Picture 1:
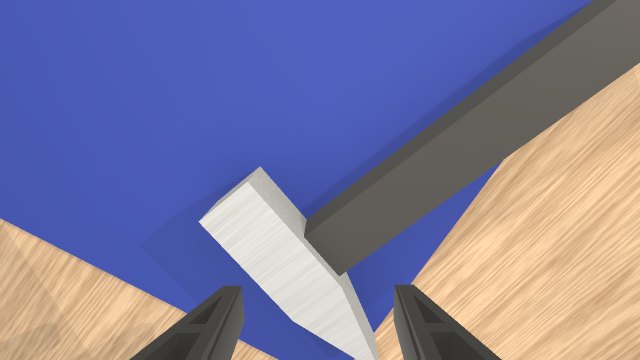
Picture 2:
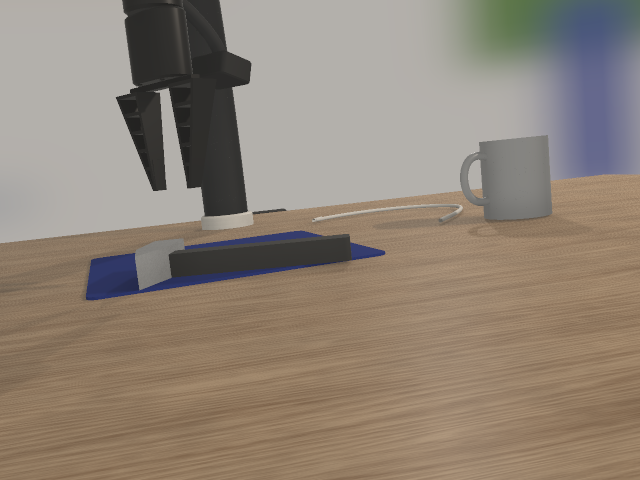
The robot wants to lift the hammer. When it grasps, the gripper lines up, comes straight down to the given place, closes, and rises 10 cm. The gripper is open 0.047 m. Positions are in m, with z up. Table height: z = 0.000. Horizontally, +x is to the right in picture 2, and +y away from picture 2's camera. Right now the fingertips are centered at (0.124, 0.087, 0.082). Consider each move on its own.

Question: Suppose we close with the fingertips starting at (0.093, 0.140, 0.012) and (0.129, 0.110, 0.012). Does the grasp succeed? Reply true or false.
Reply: false

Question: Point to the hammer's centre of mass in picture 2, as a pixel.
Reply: (168, 260)

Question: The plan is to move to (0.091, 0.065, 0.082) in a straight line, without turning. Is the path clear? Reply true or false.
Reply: true
